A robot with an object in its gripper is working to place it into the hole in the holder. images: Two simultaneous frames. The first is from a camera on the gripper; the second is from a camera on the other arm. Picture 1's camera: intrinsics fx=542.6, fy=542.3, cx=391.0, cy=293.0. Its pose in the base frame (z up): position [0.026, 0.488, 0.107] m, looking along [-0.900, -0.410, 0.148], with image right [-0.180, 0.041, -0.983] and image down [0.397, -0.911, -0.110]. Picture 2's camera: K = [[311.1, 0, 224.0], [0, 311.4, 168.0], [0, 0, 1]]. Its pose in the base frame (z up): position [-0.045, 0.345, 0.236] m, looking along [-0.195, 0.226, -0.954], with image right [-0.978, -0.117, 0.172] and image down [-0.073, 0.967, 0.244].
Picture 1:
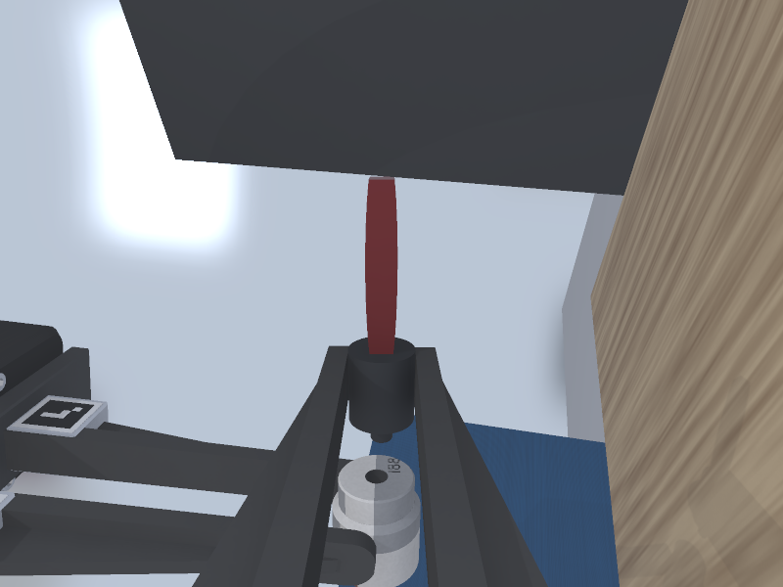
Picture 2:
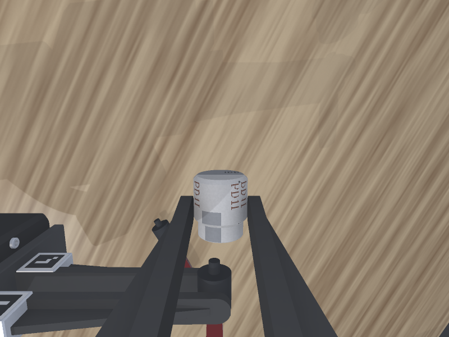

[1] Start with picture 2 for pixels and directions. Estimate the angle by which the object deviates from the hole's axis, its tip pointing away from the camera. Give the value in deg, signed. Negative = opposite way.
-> 0

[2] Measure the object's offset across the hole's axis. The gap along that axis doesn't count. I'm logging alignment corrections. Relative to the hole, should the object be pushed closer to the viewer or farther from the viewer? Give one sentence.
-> It should be pushed closer to the viewer.

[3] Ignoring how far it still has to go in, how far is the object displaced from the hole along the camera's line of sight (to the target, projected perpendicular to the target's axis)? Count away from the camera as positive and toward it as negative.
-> +1.2 mm

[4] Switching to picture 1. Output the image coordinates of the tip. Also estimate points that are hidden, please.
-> [381, 437]

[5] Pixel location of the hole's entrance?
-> [376, 476]

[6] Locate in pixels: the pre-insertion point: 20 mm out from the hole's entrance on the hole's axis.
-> [376, 398]

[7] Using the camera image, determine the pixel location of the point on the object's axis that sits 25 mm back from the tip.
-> [381, 330]

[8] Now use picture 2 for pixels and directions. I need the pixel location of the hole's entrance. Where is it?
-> [220, 233]

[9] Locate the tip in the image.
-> [214, 260]

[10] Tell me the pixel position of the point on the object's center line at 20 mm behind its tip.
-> [214, 304]

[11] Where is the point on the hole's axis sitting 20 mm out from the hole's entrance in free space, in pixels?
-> [220, 279]

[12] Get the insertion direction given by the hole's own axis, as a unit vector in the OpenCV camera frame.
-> [0.00, -0.98, -0.20]

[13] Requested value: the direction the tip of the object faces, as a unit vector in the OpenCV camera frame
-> [0.00, -0.98, -0.19]

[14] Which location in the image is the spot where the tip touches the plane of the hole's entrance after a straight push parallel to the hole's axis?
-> [214, 232]

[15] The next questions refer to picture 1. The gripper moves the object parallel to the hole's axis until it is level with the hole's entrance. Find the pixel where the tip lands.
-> [381, 483]

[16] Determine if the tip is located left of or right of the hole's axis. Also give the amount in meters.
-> right, 0.0011 m

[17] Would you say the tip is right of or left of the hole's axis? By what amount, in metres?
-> right, 0.0011 m
